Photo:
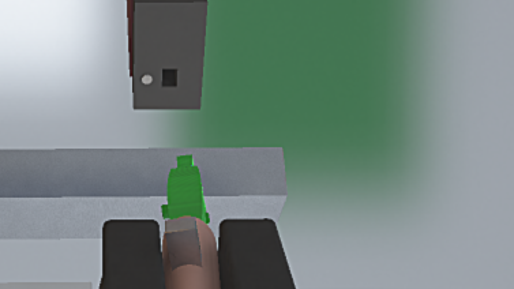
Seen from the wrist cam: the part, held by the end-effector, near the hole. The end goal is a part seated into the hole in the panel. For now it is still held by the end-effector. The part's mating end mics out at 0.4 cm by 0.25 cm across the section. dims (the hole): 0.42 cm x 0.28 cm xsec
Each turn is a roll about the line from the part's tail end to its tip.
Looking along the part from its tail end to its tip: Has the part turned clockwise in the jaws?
no

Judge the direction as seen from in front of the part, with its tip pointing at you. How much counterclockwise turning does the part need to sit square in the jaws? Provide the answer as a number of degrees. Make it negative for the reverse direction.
+10
